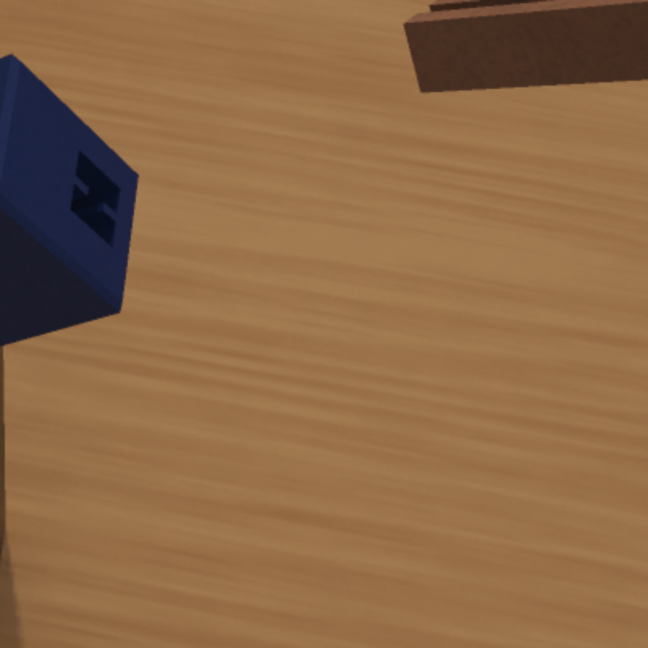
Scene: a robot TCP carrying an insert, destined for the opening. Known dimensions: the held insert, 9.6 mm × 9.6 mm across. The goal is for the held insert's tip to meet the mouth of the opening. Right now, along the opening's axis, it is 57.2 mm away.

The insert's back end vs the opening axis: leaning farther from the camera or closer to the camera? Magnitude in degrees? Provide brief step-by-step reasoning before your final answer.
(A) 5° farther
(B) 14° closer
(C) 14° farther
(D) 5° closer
If it were straight, the insert would be seen about 69° from end-on
It's seen about 55° from end-on
Its back end leans 69 - 55 = 14° closer to the camera, so its tip points farther from the camera
Final answer: B
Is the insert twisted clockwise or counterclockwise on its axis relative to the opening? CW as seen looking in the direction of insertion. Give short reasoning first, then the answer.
Across its tip, its midline runs from (421, 9) to (439, 78)
Matched to the opening, that would run from (412, 22) to (448, 65)
So it's rolled about 33° clockwise
Final answer: clockwise
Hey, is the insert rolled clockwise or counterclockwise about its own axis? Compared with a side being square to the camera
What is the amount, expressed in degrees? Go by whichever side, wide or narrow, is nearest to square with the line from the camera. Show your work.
Across its tip, its midline runs from (421, 9) to (439, 78)
Square to the camera, that would run from (429, 6) to (432, 81)
So it's rolled about 20° counterclockwise
Final answer: 20° counterclockwise
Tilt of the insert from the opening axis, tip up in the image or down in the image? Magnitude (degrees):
12° up
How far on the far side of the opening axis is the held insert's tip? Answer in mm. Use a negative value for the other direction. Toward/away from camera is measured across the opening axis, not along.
-2.8
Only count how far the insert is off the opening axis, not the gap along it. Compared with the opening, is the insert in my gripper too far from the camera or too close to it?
It's too close to the camera.
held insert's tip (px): (430, 44)
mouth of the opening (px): (95, 199)
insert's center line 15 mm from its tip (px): (532, 36)
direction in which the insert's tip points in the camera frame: [-0.66, -0.07, 0.74]
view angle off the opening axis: 59°
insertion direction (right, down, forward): [-0.77, 0.20, 0.60]
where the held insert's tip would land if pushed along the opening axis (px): (74, 165)
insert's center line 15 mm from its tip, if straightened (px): (540, 6)
